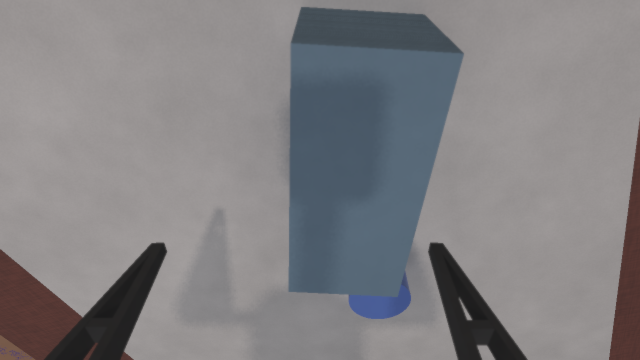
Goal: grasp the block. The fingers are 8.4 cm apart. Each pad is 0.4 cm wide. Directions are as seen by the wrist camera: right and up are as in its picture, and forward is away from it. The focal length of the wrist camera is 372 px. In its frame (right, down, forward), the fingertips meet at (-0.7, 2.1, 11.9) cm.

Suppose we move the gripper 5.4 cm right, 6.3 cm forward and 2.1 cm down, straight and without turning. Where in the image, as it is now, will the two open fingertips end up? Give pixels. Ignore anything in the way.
(328, 266) and (501, 267)

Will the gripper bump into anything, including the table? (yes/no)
yes

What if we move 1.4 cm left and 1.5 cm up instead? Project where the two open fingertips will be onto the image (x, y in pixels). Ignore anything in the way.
(121, 201) and (383, 201)

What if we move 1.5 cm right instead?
(212, 247) and (476, 247)
